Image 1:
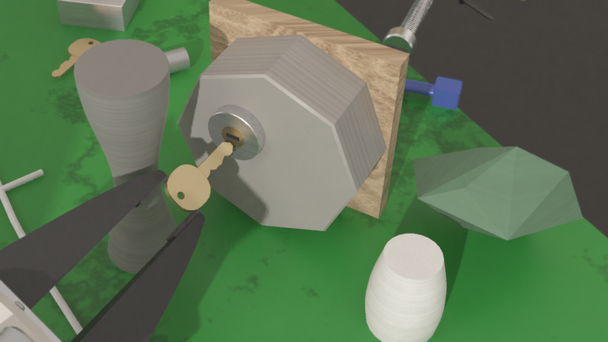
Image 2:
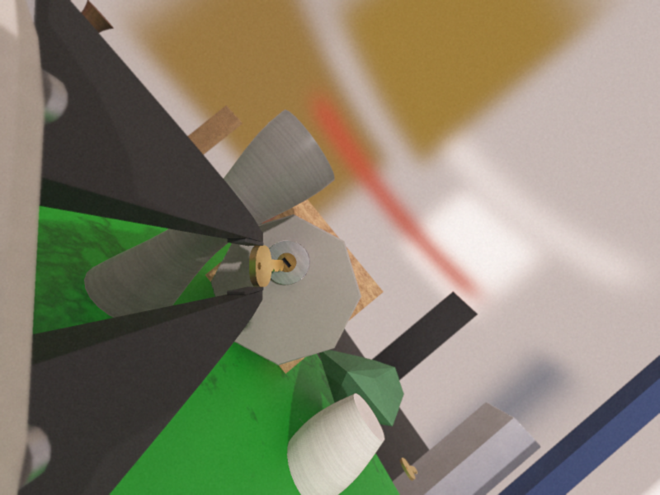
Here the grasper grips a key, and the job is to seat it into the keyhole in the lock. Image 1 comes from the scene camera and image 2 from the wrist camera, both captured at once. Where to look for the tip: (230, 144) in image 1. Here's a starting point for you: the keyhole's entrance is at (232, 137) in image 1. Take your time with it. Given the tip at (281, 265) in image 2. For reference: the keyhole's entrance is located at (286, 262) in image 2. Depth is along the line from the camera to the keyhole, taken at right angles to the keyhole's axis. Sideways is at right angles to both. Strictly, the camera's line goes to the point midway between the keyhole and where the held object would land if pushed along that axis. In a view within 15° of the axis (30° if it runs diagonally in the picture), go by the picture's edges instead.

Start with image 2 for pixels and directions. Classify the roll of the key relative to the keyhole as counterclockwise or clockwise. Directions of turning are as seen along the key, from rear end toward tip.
Clockwise
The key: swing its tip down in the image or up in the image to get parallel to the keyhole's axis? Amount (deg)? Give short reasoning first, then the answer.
Tip at (281, 265)
30 mm back along its center line: (265, 266)
If it were straight, that would be at (270, 267)
The difference has a component of 1.9 px up in the image
At about 1.81 px/mm, that's 1.9 / 1.81 = 1.0 mm
Its rear end leans asin(1.0 / 30) = 2° that way, so its tip points down in the image
=> Up, 2°
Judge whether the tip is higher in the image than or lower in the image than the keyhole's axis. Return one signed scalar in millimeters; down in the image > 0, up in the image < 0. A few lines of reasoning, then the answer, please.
Tip at (281, 265), keyhole at (286, 262)
Gap along the axis ≈ 2.6 mm
Pushed straight in, it lands at (282, 265)
Its miss has a component of 3.2 px down in the image
Scale that way ≈ 1.46 px/mm
Offset = 3.2 / 1.46 = 2.2 mm
=> 2.2
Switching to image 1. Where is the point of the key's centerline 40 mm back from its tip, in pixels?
(182, 193)
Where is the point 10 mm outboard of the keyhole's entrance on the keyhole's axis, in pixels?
(222, 148)
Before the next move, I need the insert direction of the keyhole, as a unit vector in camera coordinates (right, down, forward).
[0.46, -0.60, 0.65]
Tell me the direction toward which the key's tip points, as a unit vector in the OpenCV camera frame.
[0.53, -0.61, 0.59]
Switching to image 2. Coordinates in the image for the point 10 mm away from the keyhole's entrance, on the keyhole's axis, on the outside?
(283, 262)
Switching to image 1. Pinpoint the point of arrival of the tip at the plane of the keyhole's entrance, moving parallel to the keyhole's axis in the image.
(232, 142)
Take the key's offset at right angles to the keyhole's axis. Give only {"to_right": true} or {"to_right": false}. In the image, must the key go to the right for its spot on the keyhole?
{"to_right": false}
